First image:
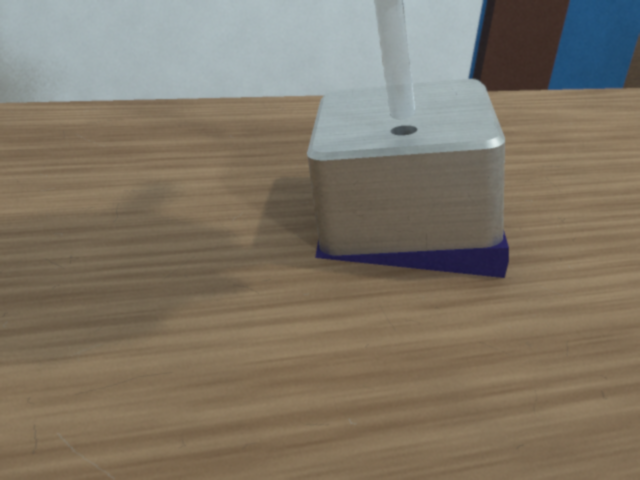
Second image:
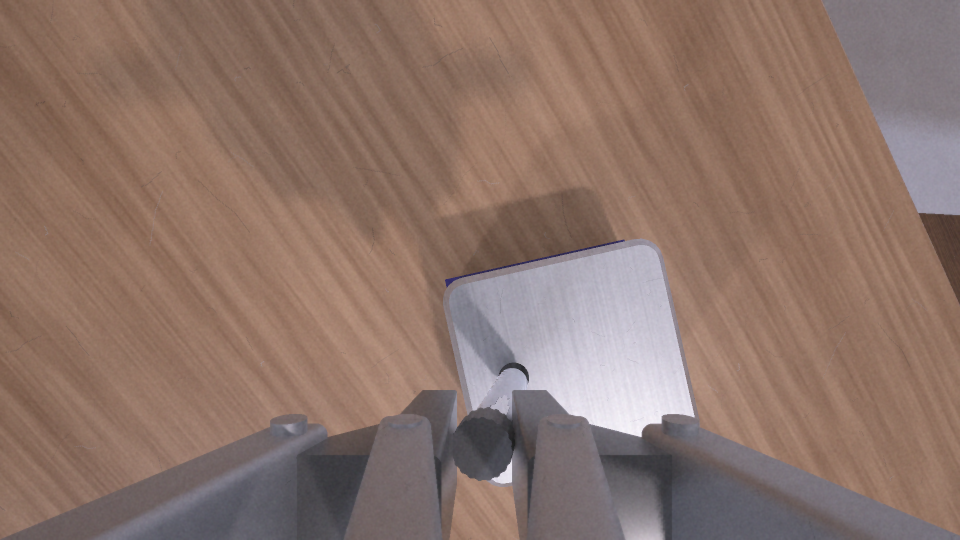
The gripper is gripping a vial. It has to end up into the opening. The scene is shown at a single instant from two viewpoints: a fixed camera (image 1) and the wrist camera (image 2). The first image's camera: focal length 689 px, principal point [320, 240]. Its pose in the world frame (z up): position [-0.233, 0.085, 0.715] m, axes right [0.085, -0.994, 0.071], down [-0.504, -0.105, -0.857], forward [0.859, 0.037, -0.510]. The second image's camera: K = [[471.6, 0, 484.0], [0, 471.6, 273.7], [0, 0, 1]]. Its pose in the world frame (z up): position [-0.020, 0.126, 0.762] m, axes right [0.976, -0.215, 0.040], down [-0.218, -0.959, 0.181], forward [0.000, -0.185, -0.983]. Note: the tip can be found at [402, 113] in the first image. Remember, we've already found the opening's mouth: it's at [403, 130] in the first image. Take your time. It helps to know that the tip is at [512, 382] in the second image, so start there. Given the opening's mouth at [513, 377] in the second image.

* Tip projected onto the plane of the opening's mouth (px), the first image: [403, 131]
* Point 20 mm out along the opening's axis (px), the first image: [400, 70]
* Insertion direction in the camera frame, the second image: [0.00, 0.00, 1.00]
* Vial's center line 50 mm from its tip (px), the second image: [484, 441]
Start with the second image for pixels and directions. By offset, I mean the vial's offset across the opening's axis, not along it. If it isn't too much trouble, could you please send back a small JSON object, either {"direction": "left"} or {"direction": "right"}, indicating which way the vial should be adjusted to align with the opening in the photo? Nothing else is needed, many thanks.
{"direction": "right"}
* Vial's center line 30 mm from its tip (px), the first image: [391, 24]
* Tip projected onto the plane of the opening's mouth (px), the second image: [511, 377]
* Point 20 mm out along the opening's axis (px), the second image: [518, 395]
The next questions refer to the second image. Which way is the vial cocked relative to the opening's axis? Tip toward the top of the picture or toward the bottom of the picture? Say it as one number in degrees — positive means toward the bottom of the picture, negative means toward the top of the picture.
1
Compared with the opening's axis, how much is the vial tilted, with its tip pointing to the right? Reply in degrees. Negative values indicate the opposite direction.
9
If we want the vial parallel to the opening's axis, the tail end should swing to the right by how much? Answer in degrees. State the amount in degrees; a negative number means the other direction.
9
